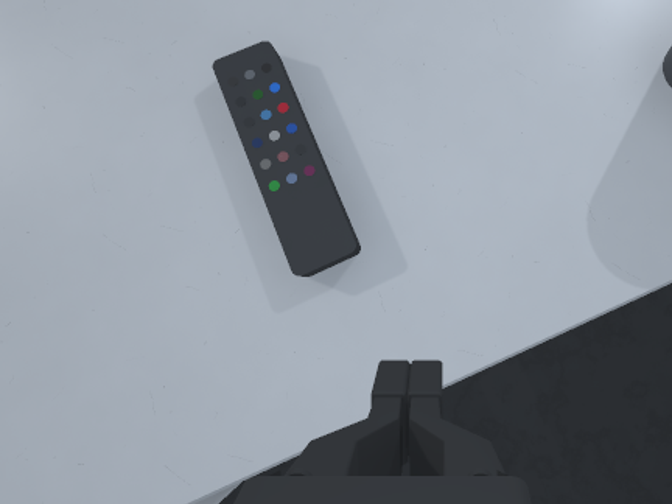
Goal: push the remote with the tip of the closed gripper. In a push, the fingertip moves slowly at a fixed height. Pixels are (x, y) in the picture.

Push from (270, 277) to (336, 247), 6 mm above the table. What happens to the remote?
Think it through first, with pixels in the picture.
In the picture, it goes mostly right.
The center of mass is at (285, 155).
The push's line passes below the center of mass.
Pushing right, below the center of mass, turns it counterclockwise.
Answer: It slides, and turns counterclockwise by about 20° (seen from above).
